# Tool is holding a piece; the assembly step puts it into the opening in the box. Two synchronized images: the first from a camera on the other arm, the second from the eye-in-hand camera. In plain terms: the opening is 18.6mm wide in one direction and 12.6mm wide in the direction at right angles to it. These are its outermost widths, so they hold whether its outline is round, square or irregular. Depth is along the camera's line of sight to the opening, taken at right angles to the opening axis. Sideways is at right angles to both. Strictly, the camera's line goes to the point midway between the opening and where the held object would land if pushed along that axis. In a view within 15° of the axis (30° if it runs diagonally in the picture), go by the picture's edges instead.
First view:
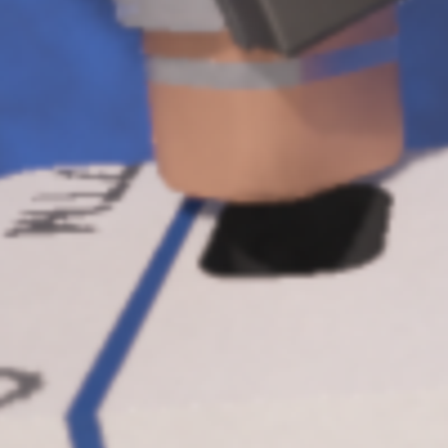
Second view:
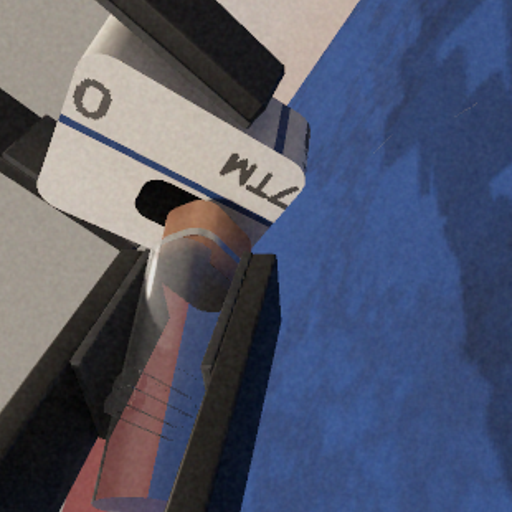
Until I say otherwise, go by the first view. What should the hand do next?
Swing the piece's back end 3° to the left and 5° nearer to the camera, pivoting on its leading end. Turn it 29° anticlockwise, as seen from its back end. Shift the piece 6.7 mm nearer to the camera. Then slide it straight in.
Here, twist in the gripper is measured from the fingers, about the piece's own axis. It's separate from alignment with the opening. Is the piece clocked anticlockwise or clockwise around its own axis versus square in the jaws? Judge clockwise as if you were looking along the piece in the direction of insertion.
Anticlockwise
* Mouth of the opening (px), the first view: (300, 228)
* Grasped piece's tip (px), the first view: (287, 170)
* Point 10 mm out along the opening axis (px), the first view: (281, 89)
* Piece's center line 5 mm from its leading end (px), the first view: (281, 103)
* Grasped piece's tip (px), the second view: (211, 229)
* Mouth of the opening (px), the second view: (182, 213)
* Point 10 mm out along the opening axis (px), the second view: (171, 247)
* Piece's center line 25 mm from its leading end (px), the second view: (195, 331)
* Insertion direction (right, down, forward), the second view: [0.03, -0.78, 0.62]
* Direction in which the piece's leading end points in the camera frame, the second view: [-0.02, -0.83, 0.55]
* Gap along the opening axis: 2.2 mm
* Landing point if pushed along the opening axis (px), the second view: (213, 222)
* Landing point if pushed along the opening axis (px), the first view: (290, 198)
